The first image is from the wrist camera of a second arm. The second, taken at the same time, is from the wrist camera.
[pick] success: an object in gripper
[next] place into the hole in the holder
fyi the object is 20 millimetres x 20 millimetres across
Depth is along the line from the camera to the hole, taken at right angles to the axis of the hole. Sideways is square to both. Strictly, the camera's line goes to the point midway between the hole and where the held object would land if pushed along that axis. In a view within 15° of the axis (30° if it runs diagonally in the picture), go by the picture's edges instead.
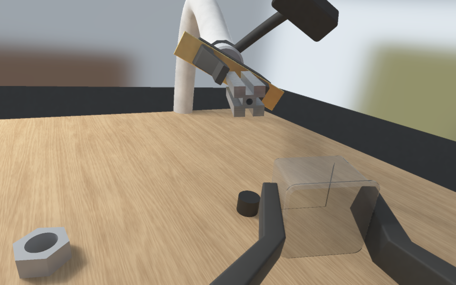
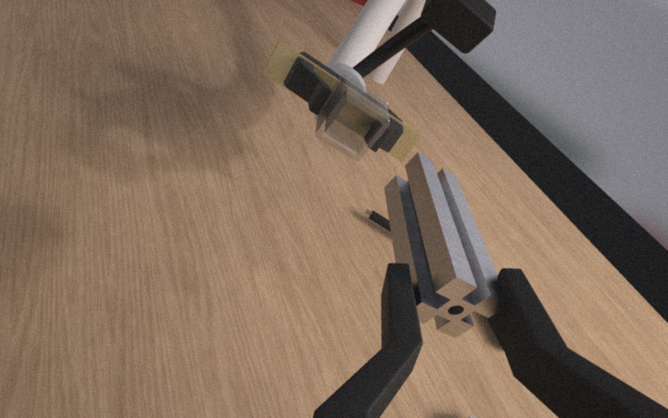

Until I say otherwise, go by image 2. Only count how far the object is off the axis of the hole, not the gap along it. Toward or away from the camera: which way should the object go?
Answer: Away from the camera
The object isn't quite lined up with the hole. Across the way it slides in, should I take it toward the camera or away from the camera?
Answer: away
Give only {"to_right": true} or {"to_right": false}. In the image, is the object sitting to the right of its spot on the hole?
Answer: {"to_right": true}
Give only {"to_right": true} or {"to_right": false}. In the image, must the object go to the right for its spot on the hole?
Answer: {"to_right": false}
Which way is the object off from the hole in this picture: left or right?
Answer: right
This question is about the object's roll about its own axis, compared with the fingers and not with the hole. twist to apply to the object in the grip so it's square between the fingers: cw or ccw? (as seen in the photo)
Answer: ccw
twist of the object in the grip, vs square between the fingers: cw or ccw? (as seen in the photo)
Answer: cw
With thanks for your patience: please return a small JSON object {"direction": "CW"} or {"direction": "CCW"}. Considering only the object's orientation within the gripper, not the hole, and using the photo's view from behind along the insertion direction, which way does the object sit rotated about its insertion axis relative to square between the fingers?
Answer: {"direction": "CW"}
